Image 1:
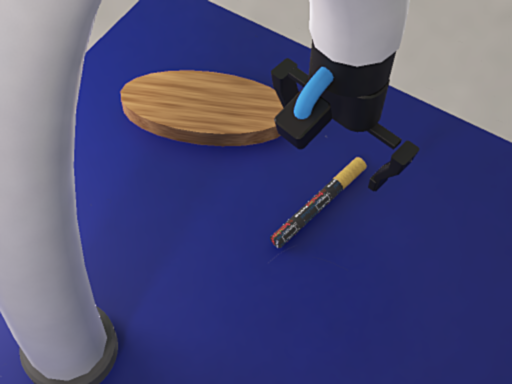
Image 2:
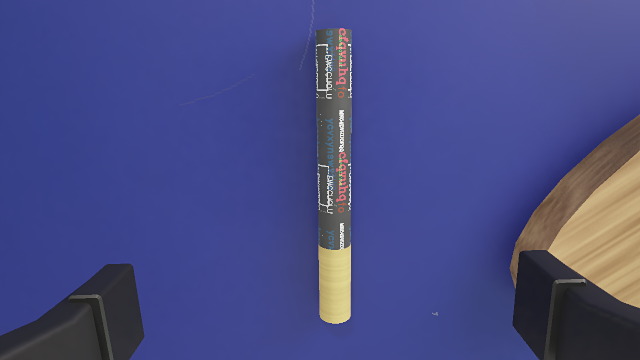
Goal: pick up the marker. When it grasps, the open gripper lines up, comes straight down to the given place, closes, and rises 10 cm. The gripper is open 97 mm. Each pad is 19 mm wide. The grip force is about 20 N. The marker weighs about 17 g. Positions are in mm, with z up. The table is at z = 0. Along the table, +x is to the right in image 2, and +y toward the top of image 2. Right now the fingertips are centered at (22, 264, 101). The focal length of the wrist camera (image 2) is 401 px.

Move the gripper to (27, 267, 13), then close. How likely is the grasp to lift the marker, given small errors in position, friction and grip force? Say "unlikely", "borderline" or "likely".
borderline
